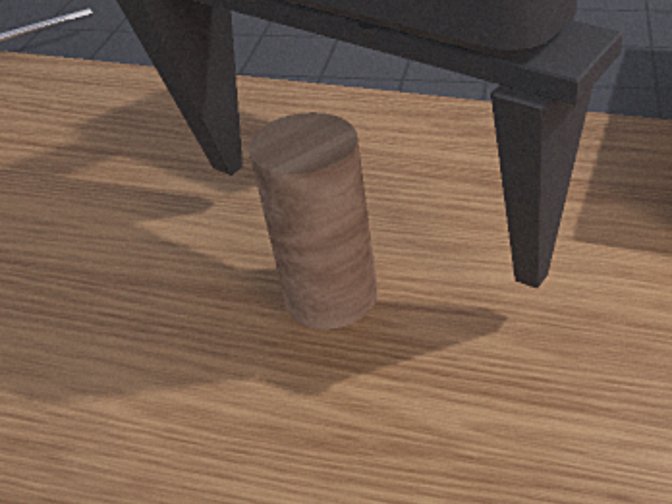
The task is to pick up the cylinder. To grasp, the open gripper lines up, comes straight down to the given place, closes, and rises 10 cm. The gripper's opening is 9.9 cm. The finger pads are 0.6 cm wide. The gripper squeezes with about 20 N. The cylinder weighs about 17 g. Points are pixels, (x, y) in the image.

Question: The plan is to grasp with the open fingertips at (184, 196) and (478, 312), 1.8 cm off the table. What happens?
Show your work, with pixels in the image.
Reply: Way in: clear.
The fingers overlap it by 3.5 cm from their tips.
Width at the pads: 2.5 cm
Once gripped, the pads press on it head-on.
Weight: about 17 g
Center of mass: (318, 224), 0.1 cm horizontally from the middle of where it's gripped
The pads can hold that.
Answer: It's held firmly, and lifts cleanly.
